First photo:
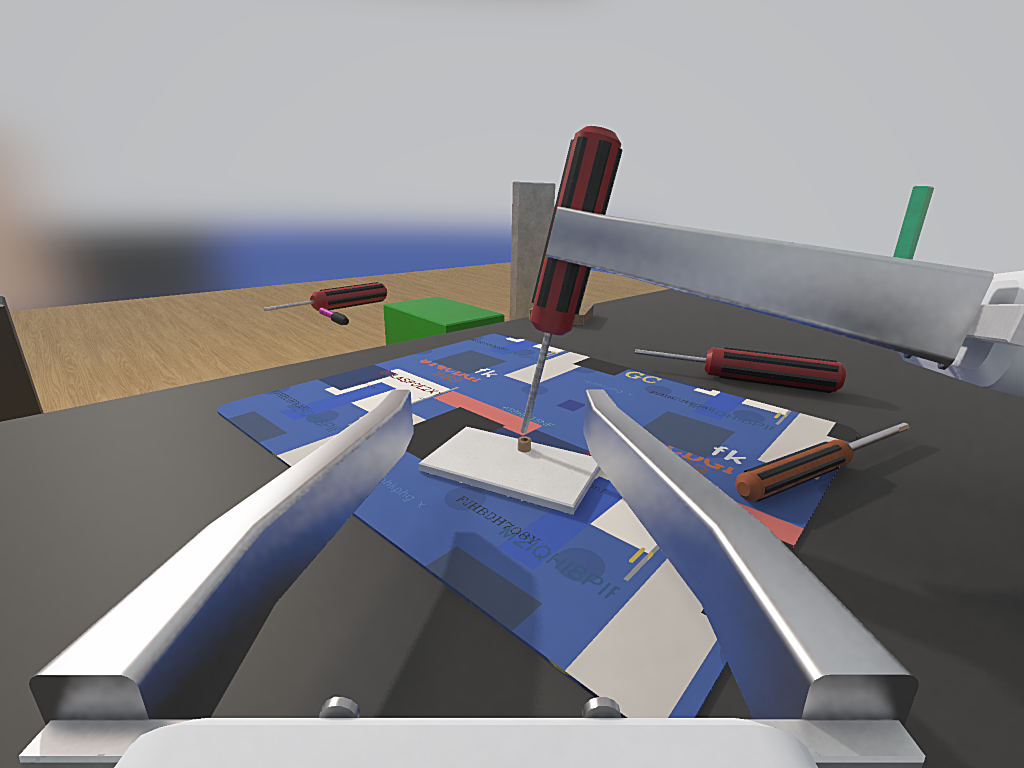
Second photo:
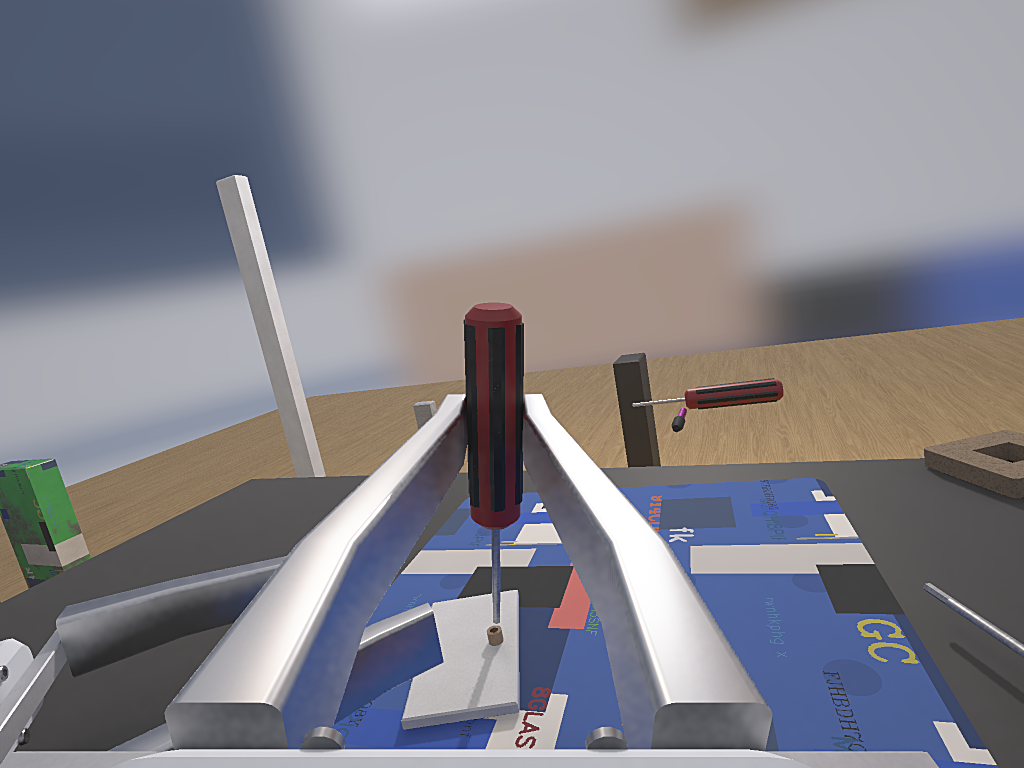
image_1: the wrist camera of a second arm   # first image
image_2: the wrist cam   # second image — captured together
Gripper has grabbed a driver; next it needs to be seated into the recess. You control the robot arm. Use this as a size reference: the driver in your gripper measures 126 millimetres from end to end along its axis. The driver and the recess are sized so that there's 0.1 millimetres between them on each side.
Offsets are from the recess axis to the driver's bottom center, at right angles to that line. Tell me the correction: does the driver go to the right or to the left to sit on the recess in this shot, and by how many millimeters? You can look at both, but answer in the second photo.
To the left, 2 millimeters
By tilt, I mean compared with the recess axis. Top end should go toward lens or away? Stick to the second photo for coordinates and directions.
away
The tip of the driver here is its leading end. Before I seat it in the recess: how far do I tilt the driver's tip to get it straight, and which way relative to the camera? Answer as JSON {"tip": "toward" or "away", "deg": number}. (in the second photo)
{"tip": "toward", "deg": 10}
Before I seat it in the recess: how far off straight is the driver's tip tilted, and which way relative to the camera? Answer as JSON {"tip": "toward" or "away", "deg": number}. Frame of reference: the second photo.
{"tip": "away", "deg": 10}
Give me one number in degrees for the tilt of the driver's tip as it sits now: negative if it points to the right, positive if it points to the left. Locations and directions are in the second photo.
+9°
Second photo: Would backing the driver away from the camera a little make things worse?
Yes
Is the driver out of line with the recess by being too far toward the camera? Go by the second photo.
No
